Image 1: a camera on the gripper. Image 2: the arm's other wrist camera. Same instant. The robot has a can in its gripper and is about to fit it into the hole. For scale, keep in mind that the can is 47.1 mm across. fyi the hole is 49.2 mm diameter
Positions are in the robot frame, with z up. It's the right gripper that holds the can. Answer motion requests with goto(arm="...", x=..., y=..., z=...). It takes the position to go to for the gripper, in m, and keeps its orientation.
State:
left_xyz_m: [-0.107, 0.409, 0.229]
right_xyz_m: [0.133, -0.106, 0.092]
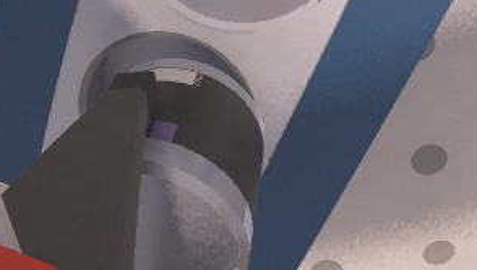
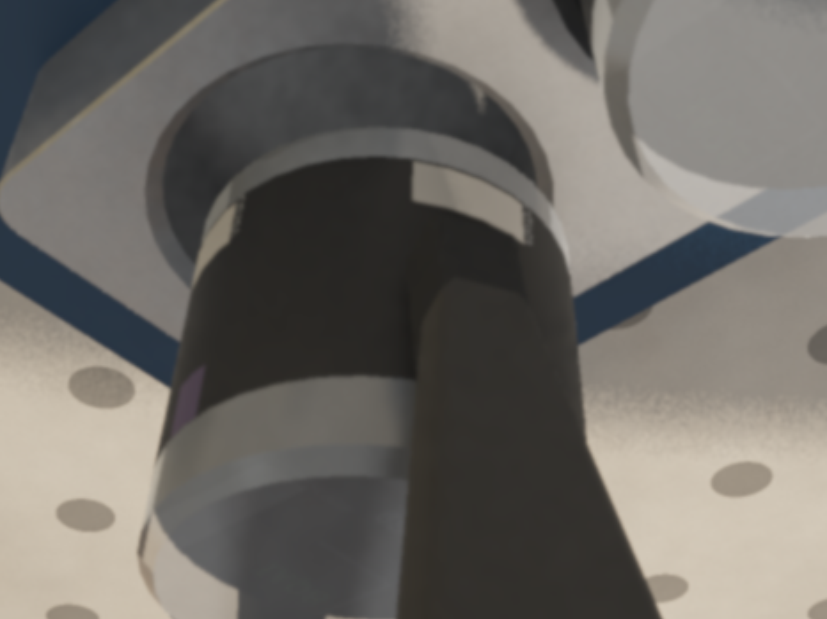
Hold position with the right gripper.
goto(arm="right", x=0.133, y=-0.106, z=0.092)
